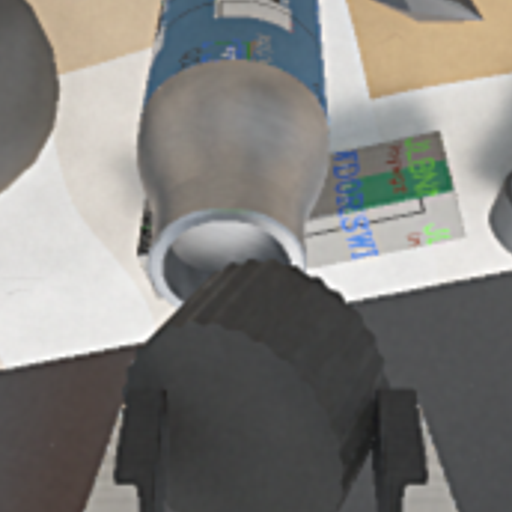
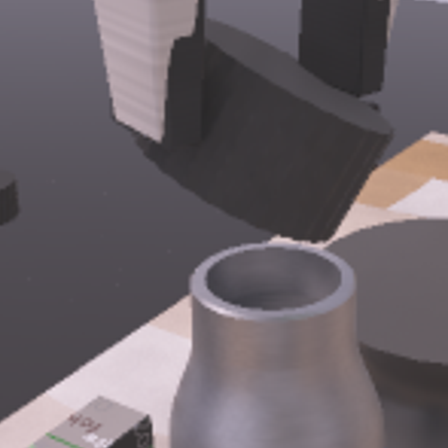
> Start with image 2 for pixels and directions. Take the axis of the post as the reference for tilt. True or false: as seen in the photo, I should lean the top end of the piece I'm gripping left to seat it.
True
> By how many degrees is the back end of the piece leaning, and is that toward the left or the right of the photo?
30°, toward the right.
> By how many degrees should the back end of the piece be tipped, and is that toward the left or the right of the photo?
30°, toward the left.
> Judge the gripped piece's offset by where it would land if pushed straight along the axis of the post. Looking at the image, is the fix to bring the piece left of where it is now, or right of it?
The fix is to bring it right.
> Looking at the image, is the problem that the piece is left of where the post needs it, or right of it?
It's left of it.
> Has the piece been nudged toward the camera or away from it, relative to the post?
Toward it
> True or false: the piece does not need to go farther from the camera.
False
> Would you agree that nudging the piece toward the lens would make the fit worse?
Yes
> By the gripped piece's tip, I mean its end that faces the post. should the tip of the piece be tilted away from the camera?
yes
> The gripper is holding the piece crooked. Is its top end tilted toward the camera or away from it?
away
